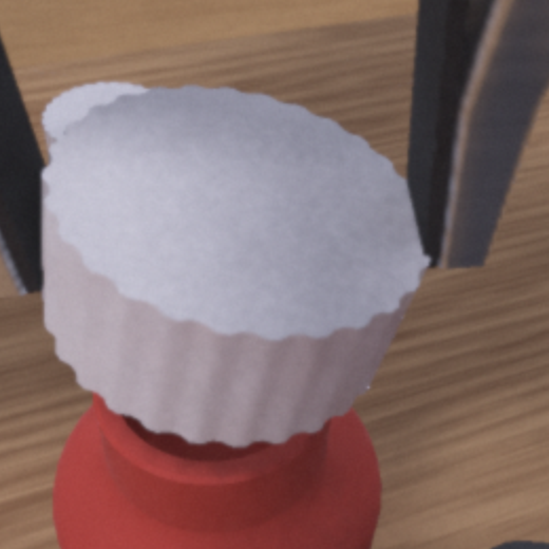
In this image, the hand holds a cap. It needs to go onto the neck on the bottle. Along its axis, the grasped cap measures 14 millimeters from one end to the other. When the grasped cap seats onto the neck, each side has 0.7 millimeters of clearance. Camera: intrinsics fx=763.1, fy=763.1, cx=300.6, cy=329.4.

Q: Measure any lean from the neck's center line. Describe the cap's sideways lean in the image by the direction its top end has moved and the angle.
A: Right, 11°
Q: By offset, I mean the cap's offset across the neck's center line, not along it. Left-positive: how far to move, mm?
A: 0.9 mm
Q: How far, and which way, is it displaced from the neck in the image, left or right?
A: 0.9 mm right
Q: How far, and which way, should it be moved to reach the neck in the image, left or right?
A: 0.9 mm left
